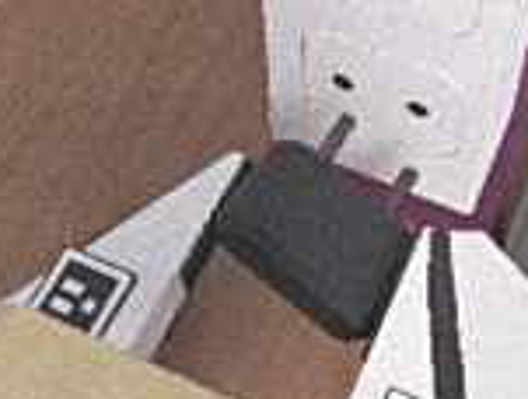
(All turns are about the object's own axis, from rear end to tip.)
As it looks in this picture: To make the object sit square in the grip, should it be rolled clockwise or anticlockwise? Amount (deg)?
Anticlockwise, 28.3°
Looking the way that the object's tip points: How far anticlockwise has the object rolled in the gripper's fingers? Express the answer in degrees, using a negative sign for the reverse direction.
-28.3
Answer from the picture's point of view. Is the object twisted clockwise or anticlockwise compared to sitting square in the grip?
Clockwise
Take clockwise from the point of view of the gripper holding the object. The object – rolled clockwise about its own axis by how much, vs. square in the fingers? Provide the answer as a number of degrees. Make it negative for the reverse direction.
28.3
